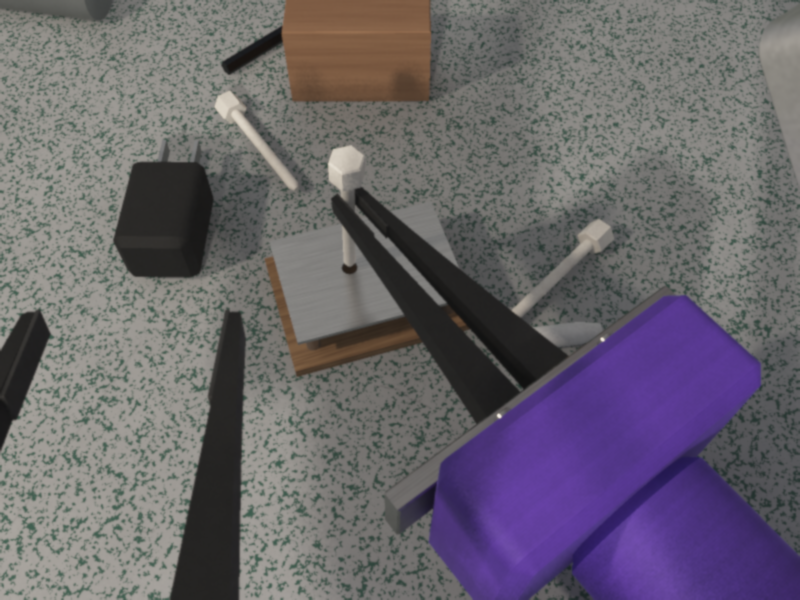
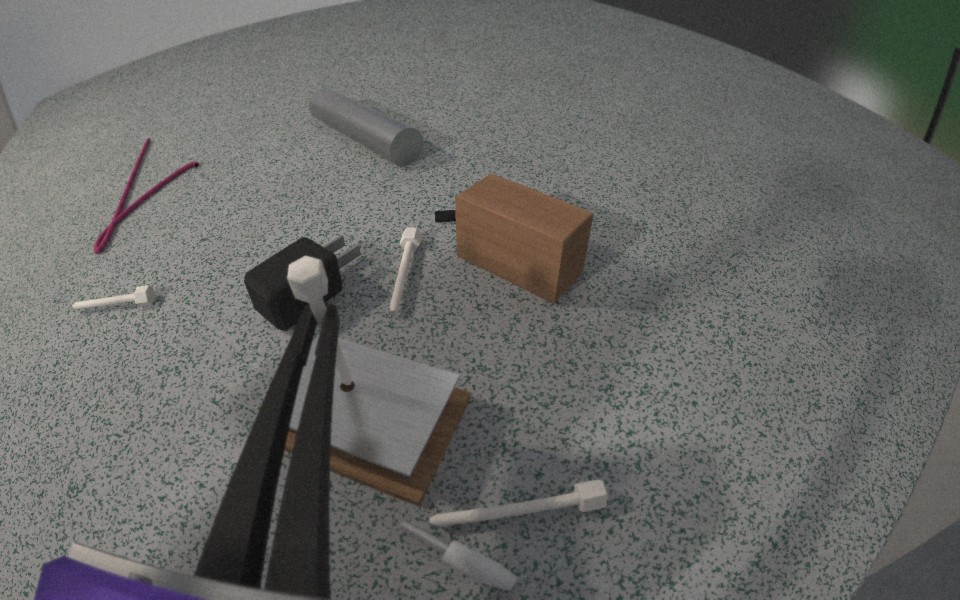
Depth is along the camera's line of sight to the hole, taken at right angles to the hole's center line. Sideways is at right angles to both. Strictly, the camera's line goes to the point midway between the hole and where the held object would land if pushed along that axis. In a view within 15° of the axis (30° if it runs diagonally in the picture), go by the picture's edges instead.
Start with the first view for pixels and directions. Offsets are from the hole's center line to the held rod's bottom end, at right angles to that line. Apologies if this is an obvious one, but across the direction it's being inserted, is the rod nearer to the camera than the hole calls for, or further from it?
further
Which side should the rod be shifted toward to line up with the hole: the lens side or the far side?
the lens side
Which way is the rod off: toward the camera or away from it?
Away from the camera, 0.7 mm.
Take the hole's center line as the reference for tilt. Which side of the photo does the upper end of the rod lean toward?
The right.
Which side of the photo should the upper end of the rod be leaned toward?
The left.
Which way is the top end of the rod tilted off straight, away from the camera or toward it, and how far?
Toward the camera, 4.9 degrees
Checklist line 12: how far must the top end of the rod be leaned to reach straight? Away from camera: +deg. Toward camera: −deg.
4.9°
